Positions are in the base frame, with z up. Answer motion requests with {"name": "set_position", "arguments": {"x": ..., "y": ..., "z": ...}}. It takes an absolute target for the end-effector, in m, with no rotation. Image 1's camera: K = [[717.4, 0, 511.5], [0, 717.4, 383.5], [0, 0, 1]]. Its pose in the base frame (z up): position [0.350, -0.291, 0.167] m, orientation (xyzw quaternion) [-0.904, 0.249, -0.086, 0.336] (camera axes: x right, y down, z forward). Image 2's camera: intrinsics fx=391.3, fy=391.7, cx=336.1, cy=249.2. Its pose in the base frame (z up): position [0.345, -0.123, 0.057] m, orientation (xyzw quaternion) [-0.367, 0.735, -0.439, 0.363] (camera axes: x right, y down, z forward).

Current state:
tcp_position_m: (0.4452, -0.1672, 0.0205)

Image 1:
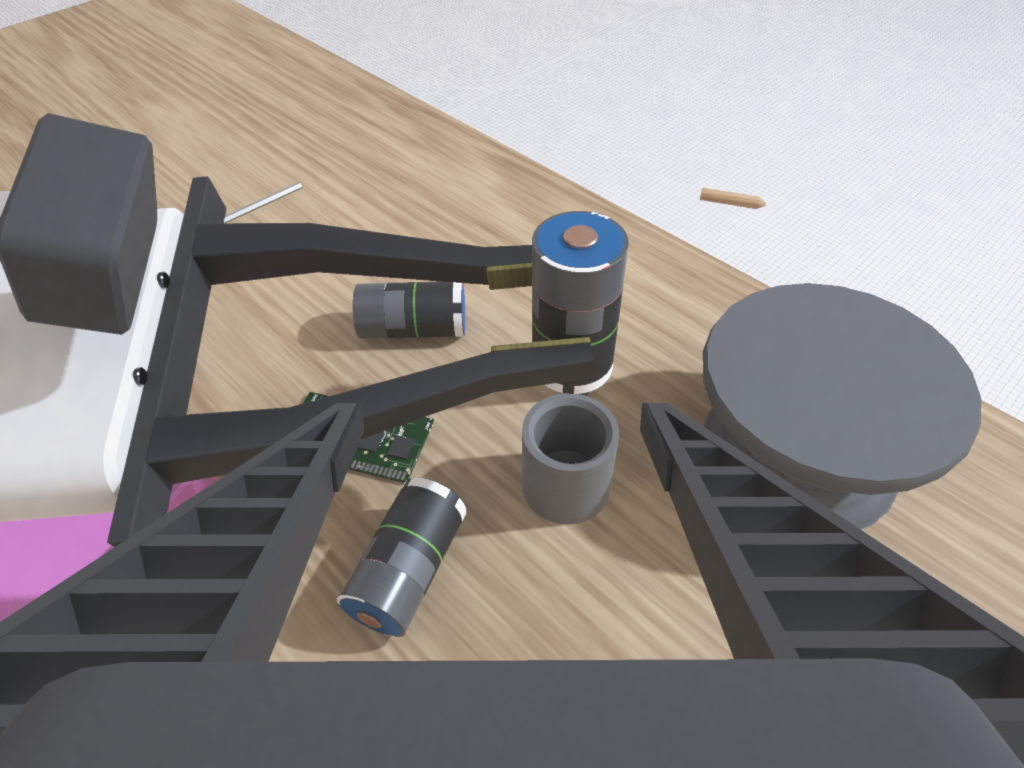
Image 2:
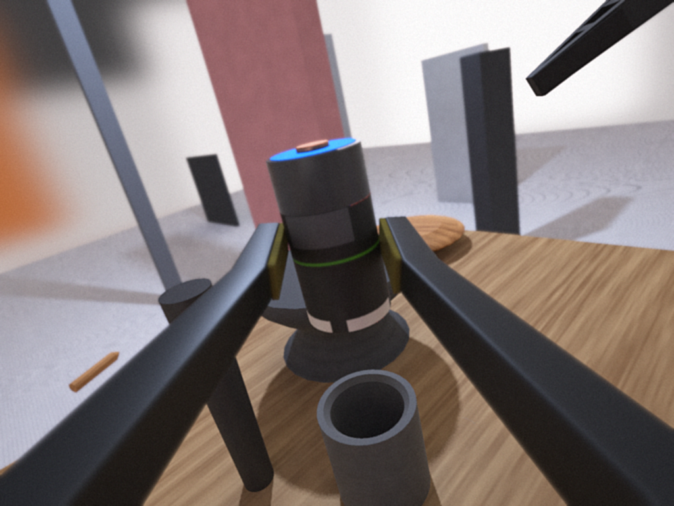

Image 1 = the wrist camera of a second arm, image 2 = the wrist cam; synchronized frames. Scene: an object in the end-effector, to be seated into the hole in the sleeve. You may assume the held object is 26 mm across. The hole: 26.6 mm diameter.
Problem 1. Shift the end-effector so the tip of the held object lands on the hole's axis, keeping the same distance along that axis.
{"name": "set_position", "arguments": {"x": 0.4477, "y": -0.1660, "z": 0.0205}}
